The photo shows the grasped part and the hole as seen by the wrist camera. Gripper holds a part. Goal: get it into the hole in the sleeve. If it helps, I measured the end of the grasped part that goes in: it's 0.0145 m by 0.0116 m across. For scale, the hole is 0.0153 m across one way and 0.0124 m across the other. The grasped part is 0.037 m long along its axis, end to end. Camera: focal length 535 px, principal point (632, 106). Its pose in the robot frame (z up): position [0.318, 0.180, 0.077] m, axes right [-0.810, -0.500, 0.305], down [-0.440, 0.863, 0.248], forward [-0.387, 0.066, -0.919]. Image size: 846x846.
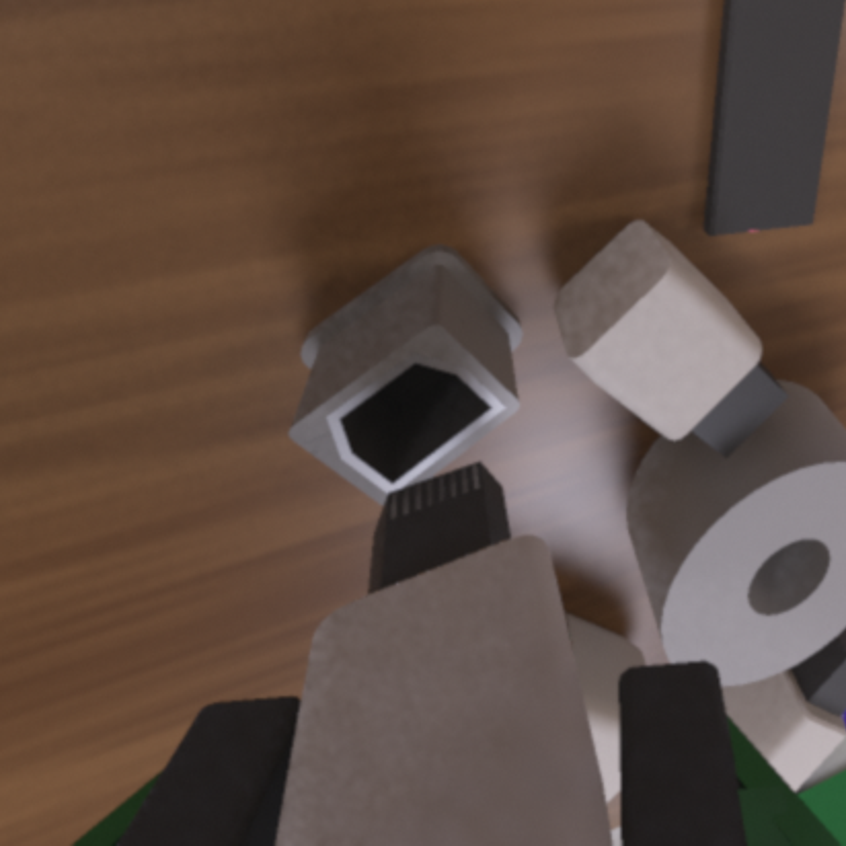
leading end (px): (442, 515)
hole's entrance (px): (411, 418)
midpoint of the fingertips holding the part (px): (468, 727)
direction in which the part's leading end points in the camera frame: [-0.36, -0.16, 0.92]
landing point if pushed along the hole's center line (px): (443, 465)

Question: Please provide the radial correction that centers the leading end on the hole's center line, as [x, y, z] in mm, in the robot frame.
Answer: [7.0, -5.6, 0.0]

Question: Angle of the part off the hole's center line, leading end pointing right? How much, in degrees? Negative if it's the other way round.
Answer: -3

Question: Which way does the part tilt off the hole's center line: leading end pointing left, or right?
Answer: left

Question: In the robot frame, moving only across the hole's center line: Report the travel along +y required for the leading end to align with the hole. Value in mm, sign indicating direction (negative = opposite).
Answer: -6

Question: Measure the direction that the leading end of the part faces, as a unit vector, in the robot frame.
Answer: [0.00, 0.10, -0.99]

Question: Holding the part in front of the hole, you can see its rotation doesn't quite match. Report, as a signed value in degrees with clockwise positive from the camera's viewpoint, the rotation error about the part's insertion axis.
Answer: +30 degrees

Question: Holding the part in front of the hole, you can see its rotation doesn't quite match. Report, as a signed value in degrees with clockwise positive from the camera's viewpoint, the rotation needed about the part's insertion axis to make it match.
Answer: -30 degrees

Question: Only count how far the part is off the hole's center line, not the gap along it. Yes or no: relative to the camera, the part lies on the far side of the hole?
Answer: Yes

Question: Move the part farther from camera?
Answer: No

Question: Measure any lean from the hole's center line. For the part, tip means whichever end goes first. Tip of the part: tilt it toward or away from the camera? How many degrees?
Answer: Toward, 5°

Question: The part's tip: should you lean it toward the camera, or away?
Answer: toward
